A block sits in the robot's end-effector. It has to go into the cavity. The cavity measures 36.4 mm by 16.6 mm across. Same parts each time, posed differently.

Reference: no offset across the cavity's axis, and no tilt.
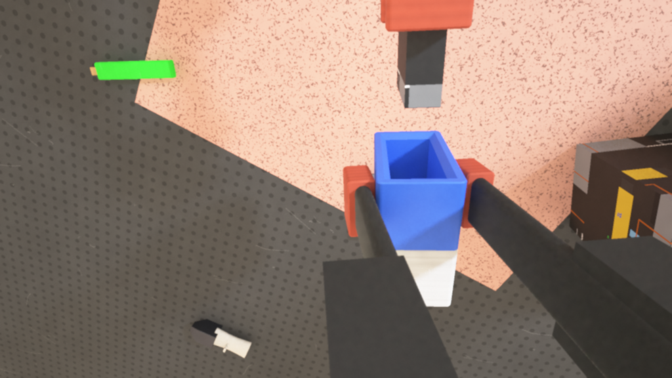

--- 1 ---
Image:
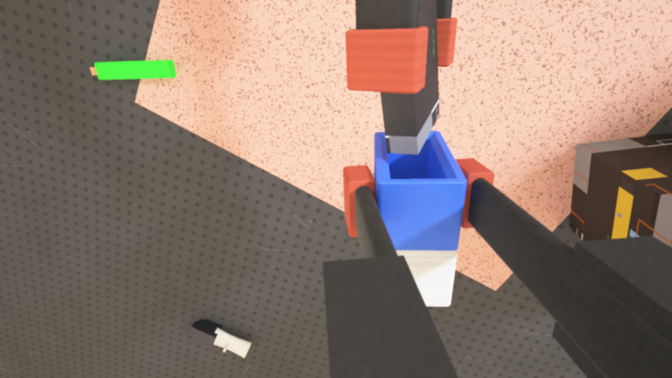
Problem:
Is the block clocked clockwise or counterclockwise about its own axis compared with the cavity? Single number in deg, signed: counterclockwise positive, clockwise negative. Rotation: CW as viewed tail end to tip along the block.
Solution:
-22

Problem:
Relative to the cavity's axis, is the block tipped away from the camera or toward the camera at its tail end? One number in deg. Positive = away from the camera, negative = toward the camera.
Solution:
-7

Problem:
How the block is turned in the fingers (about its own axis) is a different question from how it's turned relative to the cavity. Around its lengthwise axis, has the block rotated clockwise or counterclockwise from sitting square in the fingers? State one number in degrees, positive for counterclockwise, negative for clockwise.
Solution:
0

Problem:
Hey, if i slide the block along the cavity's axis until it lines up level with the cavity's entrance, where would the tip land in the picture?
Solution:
(414, 147)

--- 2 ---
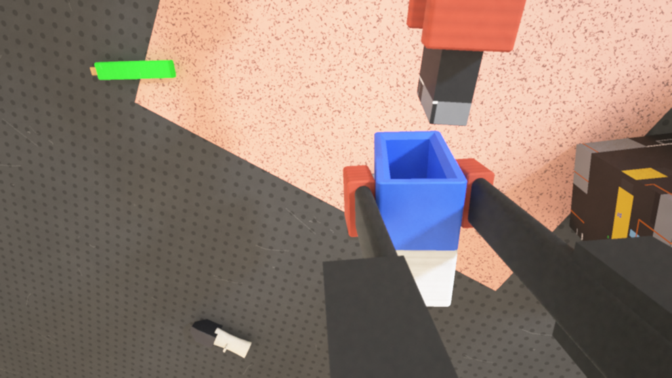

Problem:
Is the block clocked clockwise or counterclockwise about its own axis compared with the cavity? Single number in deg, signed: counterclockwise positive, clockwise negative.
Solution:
0

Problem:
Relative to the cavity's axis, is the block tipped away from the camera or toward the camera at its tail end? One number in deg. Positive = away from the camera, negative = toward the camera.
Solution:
-2

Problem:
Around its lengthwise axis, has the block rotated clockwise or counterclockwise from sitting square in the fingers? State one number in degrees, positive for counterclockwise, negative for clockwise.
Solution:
0

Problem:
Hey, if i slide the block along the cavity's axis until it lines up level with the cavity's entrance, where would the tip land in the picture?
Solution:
(434, 157)

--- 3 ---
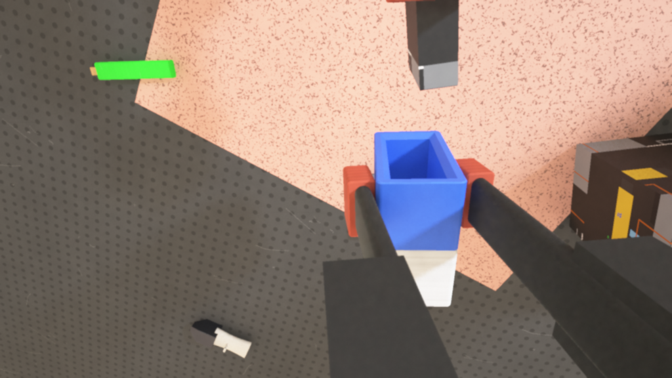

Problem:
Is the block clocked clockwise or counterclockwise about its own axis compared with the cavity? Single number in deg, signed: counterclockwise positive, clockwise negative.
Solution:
0

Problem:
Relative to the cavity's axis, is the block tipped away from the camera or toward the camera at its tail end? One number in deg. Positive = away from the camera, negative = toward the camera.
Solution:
-3

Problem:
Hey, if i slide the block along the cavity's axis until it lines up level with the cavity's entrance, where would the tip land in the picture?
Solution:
(424, 153)

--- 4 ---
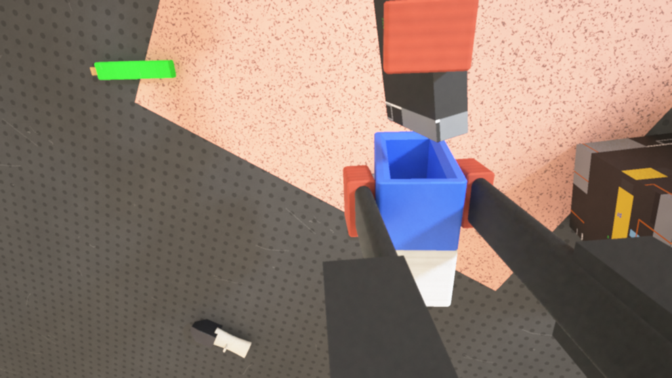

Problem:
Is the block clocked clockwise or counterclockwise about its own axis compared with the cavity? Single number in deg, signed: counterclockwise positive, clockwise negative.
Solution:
24

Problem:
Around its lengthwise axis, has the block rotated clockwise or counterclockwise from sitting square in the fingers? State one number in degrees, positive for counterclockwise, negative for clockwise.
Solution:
24

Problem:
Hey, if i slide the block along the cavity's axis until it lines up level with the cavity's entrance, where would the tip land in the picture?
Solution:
(421, 158)

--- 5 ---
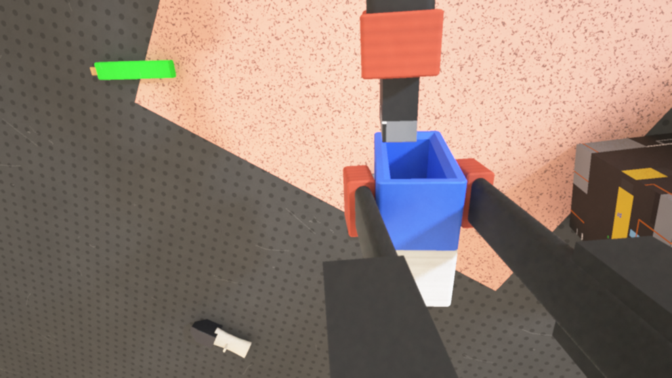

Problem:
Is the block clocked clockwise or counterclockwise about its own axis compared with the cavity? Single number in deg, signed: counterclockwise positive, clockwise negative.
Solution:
0

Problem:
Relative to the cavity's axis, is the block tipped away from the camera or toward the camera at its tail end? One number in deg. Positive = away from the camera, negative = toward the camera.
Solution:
2

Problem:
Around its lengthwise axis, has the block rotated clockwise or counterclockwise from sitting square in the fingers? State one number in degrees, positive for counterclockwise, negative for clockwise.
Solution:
0

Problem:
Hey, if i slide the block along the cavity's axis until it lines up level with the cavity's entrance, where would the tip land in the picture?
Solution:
(395, 152)
